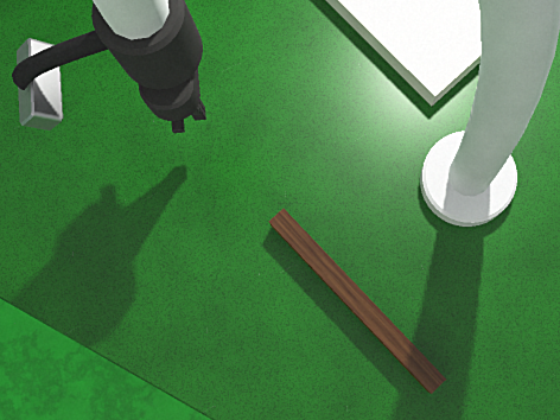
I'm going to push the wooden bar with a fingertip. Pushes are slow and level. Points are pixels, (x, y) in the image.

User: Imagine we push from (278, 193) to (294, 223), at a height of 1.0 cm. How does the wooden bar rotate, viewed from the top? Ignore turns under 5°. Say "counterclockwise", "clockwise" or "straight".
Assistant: straight
